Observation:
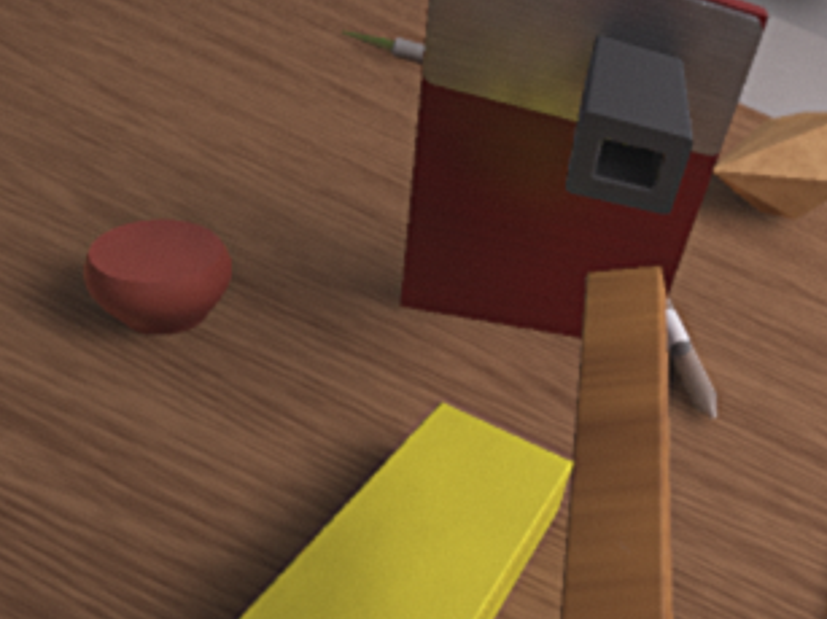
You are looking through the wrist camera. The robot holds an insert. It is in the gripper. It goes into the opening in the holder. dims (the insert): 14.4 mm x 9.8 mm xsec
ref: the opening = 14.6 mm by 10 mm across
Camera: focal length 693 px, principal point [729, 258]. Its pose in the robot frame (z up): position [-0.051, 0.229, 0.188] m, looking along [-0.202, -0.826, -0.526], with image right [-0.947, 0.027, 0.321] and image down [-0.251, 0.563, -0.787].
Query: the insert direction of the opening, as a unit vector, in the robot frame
[0.08, -1.00, 0.00]
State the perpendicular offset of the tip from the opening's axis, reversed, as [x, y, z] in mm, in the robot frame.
[1.7, 0.1, 5.1]
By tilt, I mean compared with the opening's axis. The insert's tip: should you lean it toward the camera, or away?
away
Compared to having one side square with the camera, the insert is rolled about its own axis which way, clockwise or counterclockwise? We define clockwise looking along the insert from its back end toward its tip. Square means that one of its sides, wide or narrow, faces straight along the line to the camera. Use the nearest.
Counterclockwise
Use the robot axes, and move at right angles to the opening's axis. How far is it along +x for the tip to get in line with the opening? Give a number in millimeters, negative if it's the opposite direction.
1.7
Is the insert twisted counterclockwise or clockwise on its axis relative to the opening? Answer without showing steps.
Counterclockwise
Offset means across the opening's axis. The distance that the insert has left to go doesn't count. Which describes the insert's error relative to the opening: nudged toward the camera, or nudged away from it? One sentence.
It's nudged away from the camera.
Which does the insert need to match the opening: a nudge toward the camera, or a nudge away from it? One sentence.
It needs a nudge toward the camera.
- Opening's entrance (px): [628, 165]
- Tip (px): [627, 285]
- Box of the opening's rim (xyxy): [593, 139, 663, 190]
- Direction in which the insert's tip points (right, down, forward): [-0.08, -0.75, 0.66]
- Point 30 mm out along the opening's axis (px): [626, 235]
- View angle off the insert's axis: 51°
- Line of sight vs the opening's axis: 28°
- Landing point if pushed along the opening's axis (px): [630, 185]
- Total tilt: 13°
